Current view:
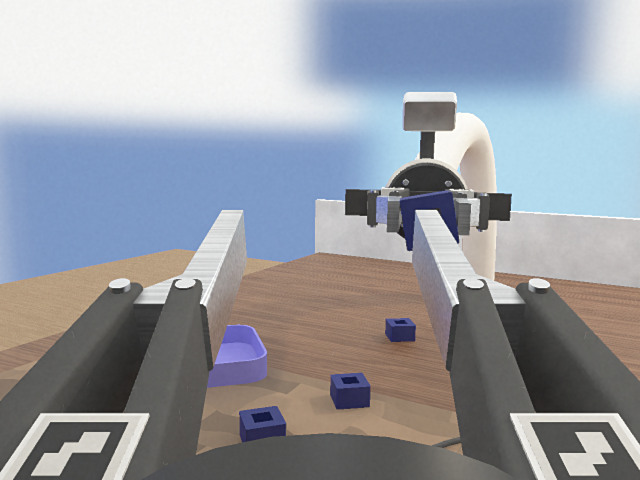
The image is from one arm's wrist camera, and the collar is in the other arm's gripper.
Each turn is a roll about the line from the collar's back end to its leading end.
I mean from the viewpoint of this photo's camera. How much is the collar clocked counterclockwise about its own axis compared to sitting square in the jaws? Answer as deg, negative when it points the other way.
11
